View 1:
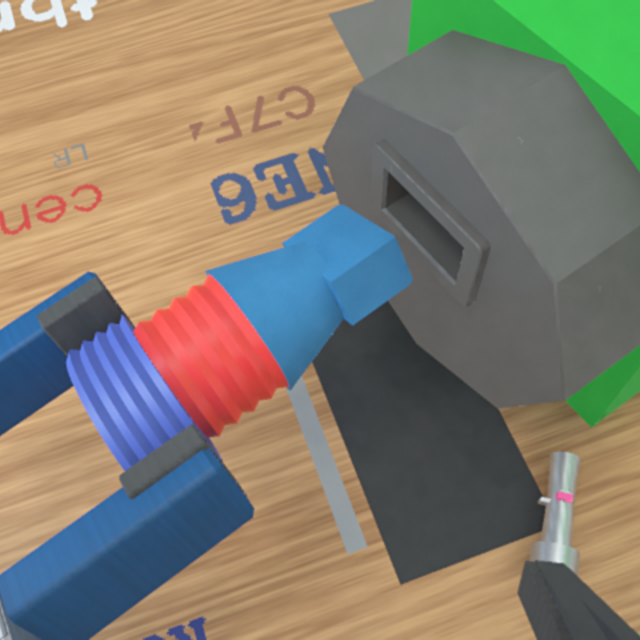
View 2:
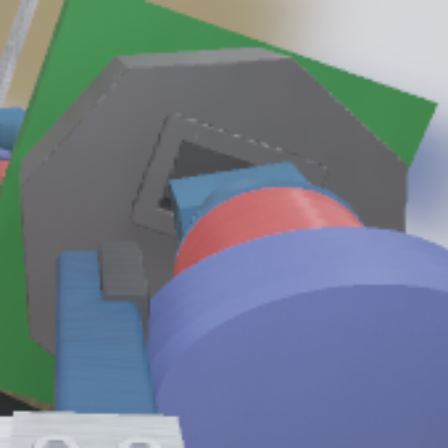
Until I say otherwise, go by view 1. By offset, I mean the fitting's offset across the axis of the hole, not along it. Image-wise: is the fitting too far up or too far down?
Too far up
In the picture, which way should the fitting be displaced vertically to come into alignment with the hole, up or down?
Down
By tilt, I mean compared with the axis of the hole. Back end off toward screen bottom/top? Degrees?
Toward screen bottom, 2°
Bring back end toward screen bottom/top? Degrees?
Toward screen top, 2°
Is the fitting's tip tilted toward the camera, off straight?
Yes.
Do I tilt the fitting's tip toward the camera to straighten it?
No.
